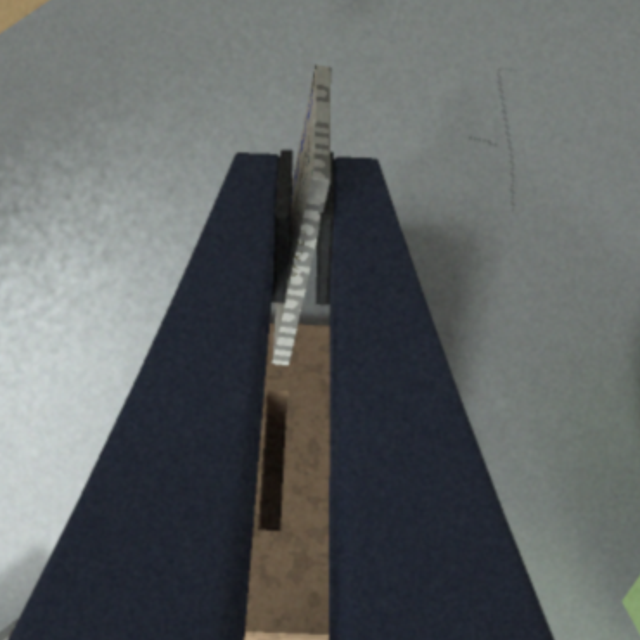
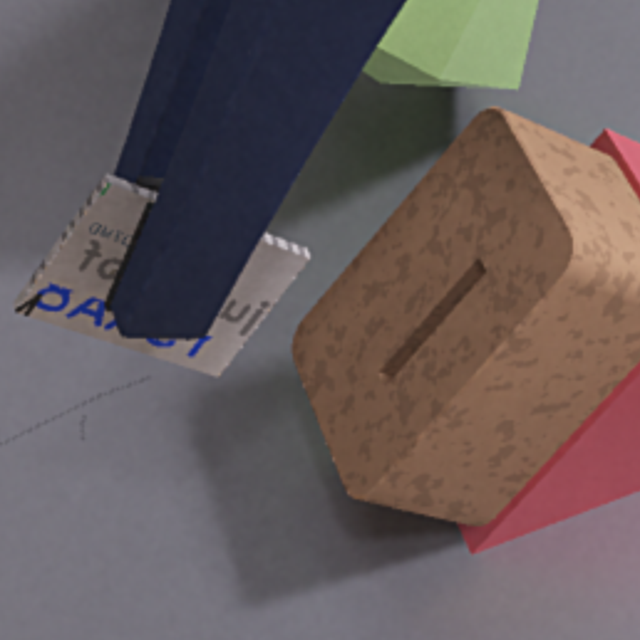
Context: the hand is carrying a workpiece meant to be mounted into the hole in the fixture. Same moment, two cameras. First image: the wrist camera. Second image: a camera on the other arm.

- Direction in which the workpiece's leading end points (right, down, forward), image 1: [-0.16, 0.76, 0.63]
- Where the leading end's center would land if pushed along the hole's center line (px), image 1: [280, 415]
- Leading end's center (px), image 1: [283, 301]
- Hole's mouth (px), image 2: [431, 322]

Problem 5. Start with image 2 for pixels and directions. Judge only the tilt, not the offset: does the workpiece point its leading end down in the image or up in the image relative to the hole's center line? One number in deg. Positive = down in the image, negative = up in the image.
2

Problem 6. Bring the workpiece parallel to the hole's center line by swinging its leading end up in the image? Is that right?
Yes
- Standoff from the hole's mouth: 2.58 cm
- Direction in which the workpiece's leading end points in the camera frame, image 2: [0.73, 0.36, 0.58]
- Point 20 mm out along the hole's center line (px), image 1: [275, 371]
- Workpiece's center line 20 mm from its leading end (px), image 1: [306, 192]
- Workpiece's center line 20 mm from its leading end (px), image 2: [138, 271]
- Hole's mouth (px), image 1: [273, 457]
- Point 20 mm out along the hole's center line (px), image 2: [328, 289]
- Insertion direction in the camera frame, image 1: [-0.04, 0.74, 0.67]
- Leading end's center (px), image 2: [263, 314]
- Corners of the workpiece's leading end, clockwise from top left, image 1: [279, 243], [293, 245], [288, 366], [272, 364]
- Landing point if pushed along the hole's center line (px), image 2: [398, 355]

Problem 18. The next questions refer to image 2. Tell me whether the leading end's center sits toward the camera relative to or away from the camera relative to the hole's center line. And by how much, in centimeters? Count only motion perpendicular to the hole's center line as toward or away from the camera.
Away, 0.50 cm

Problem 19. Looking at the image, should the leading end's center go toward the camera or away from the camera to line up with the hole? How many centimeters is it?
Toward, 0.50 cm

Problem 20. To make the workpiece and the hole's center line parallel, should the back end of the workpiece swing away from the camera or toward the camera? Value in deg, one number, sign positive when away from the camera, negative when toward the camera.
-8

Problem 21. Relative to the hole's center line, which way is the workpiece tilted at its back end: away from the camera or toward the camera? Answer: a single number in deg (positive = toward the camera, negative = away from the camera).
-8
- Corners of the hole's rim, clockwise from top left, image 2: [478, 257], [486, 271], [384, 387], [378, 372]
